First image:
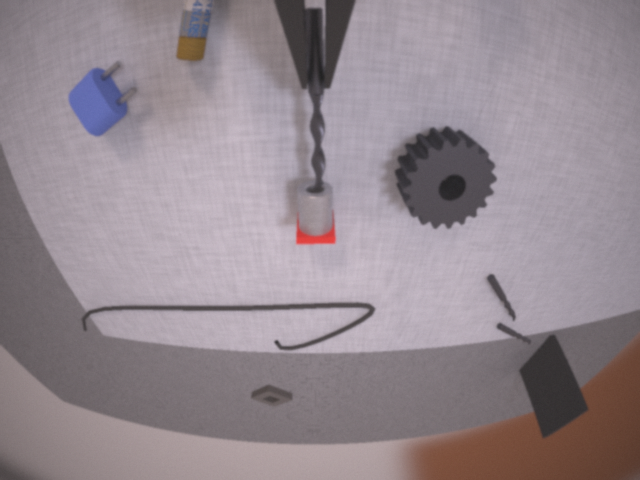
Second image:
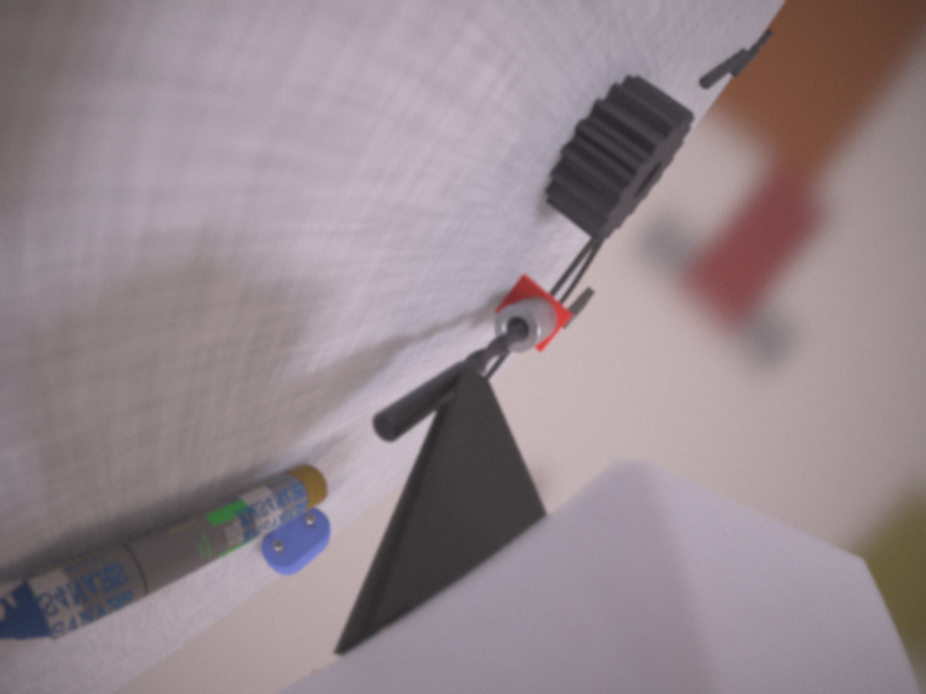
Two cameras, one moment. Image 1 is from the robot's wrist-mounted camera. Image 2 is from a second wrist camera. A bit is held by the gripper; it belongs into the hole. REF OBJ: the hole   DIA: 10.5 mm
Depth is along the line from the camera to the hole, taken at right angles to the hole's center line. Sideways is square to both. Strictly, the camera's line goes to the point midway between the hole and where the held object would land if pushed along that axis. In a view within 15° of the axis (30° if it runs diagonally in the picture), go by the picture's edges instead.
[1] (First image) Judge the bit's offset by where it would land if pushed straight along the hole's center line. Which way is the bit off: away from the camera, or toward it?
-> toward
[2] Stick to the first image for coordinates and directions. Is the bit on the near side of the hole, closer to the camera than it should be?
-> Yes
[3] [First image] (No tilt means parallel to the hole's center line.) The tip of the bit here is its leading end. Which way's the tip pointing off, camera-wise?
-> Away from the camera.
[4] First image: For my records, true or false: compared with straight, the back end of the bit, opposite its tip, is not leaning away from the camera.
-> True
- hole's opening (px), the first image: (314, 188)
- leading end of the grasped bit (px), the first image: (318, 185)
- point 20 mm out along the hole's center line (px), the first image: (314, 155)
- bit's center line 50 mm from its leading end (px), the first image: (316, 96)
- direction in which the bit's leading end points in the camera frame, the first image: [0.02, 0.76, 0.65]
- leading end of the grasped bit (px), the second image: (521, 332)
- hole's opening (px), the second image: (516, 329)
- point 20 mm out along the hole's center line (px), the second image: (496, 339)
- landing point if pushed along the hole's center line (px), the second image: (524, 330)
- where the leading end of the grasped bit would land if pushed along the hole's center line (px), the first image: (318, 190)
